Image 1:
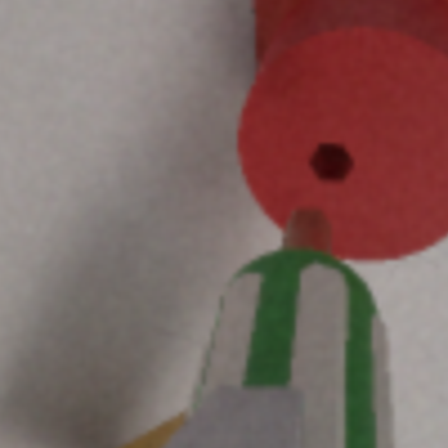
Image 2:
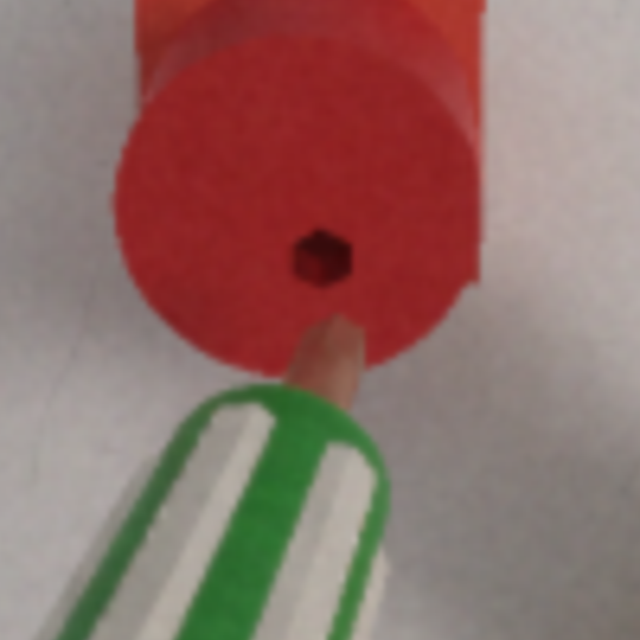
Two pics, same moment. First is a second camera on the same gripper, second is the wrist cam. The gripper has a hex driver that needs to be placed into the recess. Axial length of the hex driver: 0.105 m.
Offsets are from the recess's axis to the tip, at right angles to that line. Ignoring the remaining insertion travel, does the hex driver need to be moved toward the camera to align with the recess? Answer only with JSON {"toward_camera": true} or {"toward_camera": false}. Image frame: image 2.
{"toward_camera": true}
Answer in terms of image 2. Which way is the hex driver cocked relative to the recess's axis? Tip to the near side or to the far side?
far side
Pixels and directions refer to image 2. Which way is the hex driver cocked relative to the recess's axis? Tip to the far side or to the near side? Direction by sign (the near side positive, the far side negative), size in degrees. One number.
-4
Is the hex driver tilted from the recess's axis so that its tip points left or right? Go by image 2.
right
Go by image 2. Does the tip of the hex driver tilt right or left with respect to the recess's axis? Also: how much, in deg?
right, 7 degrees
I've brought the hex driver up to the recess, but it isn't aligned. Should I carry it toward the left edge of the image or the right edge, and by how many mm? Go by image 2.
The left edge, 2.5 mm
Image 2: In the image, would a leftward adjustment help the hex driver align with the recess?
Yes
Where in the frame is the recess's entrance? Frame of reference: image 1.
(331, 163)
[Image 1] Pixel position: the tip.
(308, 226)
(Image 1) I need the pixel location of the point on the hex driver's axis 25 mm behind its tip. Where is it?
(301, 290)
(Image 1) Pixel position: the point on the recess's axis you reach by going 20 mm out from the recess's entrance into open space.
(319, 218)
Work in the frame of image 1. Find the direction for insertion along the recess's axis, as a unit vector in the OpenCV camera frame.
[0.01, -0.29, 0.96]
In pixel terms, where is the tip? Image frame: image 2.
(337, 344)
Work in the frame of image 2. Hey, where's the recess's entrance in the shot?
(321, 259)
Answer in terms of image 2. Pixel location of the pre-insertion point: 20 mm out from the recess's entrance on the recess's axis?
(313, 335)
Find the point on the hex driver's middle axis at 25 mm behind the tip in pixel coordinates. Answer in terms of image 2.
(295, 442)
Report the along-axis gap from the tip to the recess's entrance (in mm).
18.1 mm
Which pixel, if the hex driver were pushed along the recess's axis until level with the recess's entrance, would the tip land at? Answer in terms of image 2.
(341, 275)
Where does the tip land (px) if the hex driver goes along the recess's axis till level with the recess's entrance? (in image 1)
(320, 176)
